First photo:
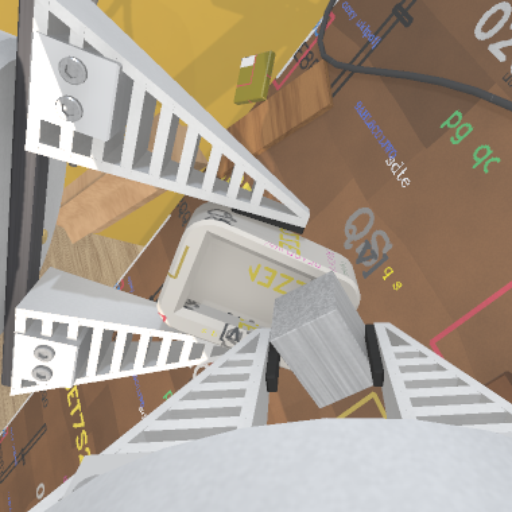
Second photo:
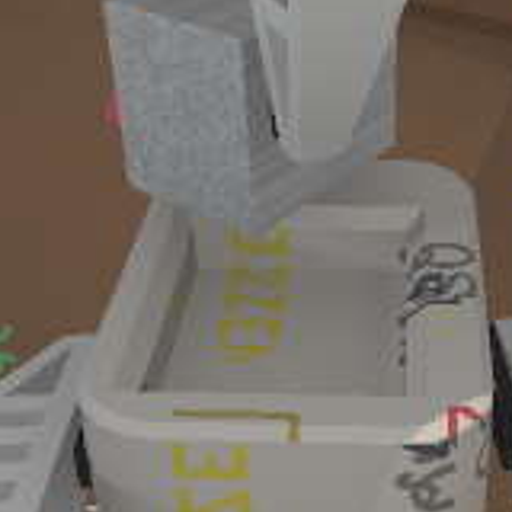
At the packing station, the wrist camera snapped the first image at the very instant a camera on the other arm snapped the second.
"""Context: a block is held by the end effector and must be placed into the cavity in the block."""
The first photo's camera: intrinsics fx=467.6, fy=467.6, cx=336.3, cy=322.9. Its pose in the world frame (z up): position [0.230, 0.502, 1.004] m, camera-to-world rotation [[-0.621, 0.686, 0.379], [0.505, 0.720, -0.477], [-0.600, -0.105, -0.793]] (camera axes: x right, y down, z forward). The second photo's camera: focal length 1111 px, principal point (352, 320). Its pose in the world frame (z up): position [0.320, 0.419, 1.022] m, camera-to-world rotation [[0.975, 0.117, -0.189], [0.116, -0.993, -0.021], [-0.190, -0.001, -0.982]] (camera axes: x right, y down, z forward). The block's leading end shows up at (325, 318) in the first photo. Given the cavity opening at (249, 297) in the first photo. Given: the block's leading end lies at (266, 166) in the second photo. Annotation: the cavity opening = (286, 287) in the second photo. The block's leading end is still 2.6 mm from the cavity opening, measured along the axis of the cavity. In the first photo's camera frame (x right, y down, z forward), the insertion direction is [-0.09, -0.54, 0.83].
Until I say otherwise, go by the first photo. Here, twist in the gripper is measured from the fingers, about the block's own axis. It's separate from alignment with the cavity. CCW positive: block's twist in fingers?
+26.4°
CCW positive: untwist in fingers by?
-26.4°
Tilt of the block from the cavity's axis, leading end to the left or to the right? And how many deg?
Right, 2.5 deg
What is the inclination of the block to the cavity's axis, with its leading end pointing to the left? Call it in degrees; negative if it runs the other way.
-2.5
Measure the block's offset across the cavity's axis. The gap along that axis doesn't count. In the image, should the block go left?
Yes
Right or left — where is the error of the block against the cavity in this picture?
Right
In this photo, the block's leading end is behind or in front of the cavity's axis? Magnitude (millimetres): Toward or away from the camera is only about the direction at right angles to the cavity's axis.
Behind, 5.6 mm
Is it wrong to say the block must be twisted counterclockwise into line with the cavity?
No
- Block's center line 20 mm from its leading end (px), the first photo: (327, 358)
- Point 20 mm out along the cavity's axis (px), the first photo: (244, 337)
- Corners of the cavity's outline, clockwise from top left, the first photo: (211, 240), (316, 284), (281, 347), (181, 310)
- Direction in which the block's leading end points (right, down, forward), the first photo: [-0.05, -0.53, 0.85]
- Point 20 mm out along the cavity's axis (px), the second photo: (277, 102)
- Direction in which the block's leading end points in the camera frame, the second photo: [0.01, 0.80, 0.60]
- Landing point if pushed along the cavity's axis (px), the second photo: (267, 186)
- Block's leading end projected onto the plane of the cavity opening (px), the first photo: (324, 313)
